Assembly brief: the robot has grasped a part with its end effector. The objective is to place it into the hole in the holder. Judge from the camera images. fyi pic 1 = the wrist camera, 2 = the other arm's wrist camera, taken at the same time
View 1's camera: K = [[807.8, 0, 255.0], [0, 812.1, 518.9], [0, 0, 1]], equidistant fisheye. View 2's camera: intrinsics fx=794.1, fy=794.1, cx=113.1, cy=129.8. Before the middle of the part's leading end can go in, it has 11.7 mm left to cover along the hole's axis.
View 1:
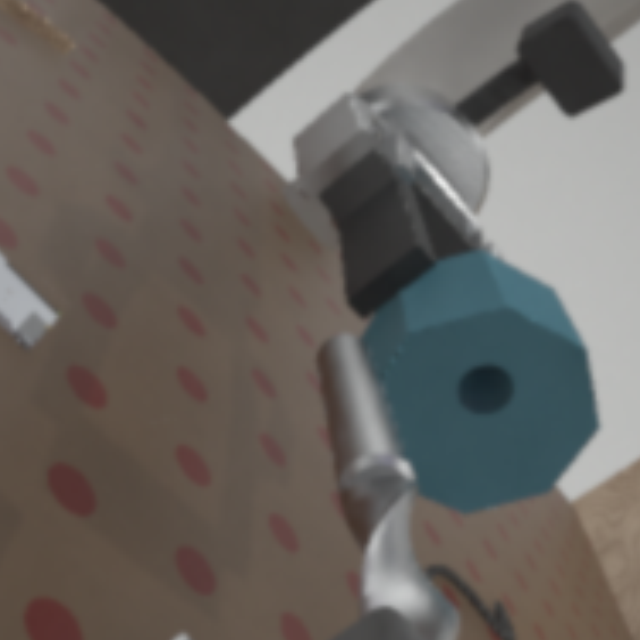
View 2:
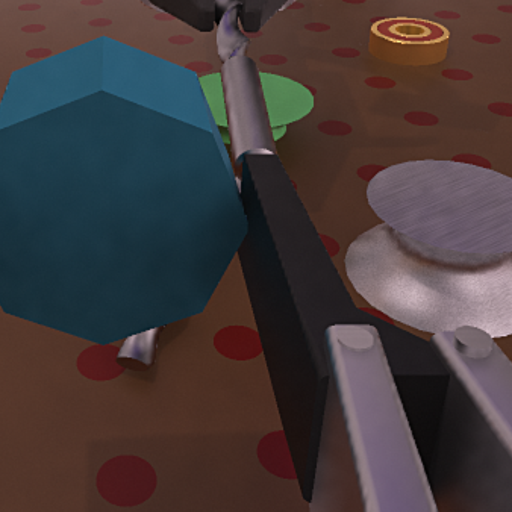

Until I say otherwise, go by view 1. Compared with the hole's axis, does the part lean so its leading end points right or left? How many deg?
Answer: left, 6°
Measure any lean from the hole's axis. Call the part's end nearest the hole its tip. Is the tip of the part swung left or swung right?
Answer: It's swung left.
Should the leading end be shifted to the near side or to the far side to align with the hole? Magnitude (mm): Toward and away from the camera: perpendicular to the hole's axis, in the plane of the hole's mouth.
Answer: far side, 20.1 mm
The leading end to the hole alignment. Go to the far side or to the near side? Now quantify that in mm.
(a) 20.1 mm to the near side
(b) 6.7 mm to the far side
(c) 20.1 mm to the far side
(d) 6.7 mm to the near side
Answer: c
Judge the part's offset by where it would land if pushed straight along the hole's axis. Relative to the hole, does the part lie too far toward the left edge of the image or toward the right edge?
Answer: It lies too far toward the left edge.
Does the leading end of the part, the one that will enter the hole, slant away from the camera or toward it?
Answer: away
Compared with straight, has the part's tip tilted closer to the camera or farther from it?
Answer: Farther from the camera.
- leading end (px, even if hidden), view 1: [343, 358]
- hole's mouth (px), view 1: [485, 390]
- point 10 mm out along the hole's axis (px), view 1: [493, 415]
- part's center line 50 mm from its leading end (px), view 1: [377, 488]
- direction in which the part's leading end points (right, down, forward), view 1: [0.00, -0.54, 0.84]
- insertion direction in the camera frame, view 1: [0.08, -0.65, 0.76]
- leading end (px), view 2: [257, 169]
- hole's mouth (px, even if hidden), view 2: [132, 135]
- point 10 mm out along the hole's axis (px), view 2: [131, 118]
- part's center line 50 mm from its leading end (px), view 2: [239, 71]
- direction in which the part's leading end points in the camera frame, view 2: [-0.04, 0.54, -0.84]
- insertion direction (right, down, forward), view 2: [0.00, 0.41, -0.91]
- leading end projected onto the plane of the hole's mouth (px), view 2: [265, 192]
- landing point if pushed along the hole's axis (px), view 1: [342, 331]
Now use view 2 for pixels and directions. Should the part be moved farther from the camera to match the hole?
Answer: No
